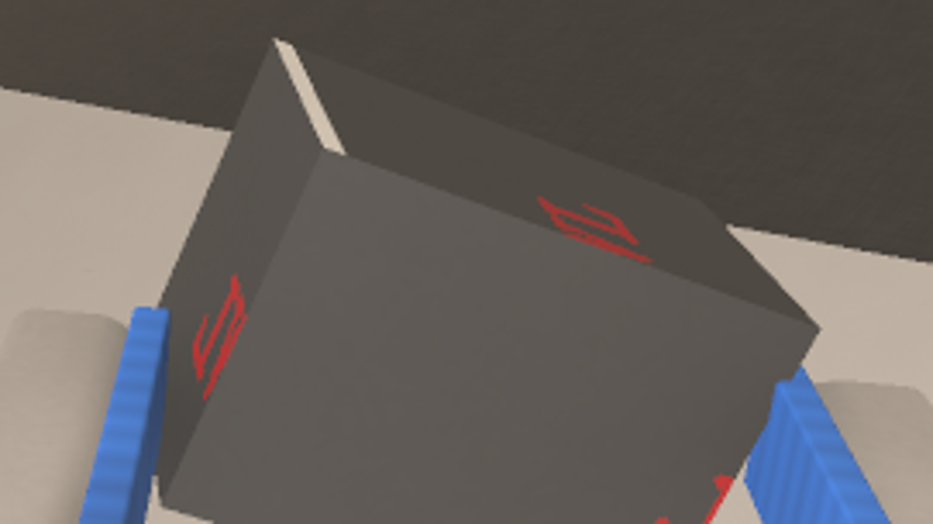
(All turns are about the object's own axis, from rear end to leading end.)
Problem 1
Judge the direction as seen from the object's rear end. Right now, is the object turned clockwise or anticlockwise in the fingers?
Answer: Clockwise
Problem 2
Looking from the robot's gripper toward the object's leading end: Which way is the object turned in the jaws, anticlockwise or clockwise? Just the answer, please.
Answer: Clockwise
